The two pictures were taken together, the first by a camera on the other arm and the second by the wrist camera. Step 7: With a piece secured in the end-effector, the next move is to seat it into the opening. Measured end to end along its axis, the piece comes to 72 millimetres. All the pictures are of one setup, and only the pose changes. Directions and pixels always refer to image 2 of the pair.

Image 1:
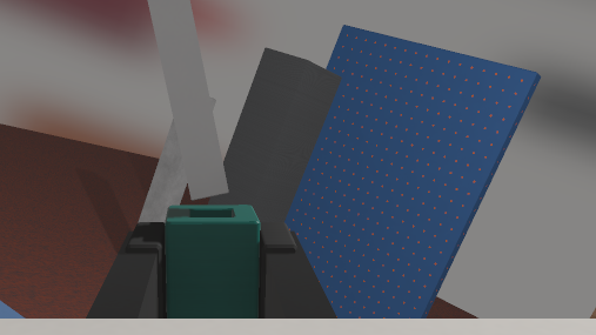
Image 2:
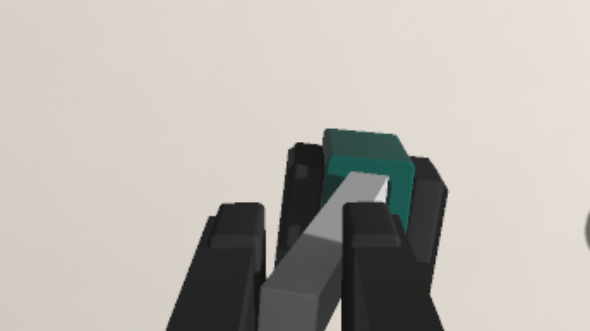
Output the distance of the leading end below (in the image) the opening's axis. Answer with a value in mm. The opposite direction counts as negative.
-3
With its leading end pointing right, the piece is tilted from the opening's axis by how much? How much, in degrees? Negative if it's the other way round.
12

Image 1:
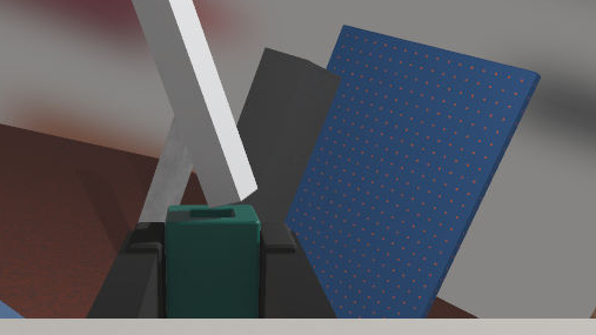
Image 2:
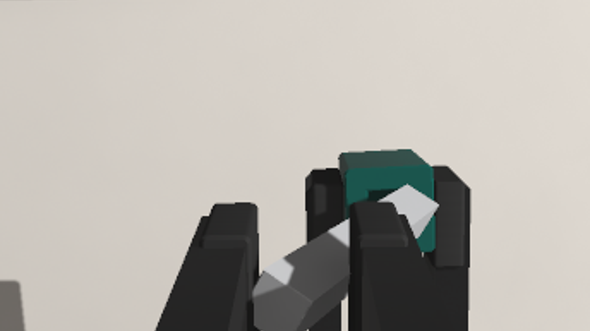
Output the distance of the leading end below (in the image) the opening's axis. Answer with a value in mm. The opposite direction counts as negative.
-1
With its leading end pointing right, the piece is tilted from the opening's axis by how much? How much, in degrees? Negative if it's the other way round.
20

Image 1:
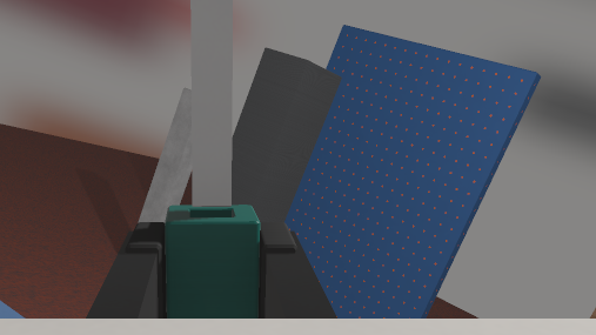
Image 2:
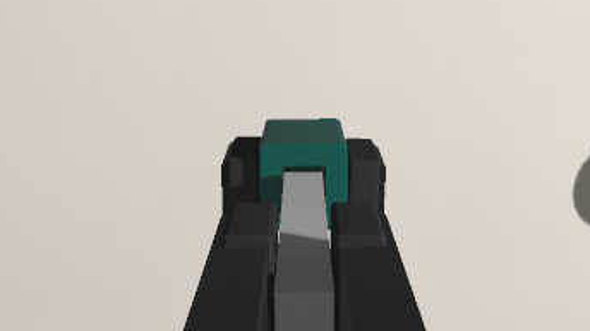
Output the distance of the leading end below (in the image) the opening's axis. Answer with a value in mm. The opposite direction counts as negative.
0
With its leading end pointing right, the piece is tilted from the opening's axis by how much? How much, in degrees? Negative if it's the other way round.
0

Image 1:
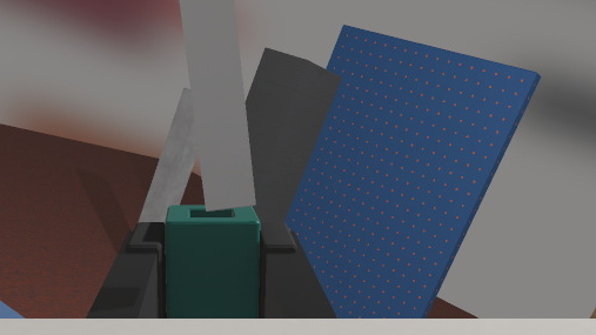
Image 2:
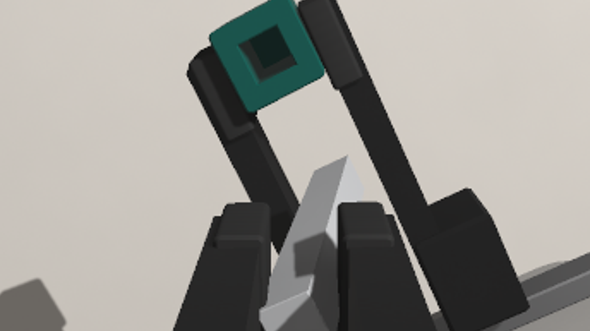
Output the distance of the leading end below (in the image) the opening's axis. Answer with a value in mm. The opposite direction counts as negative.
23
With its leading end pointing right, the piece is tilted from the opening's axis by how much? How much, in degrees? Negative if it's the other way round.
7
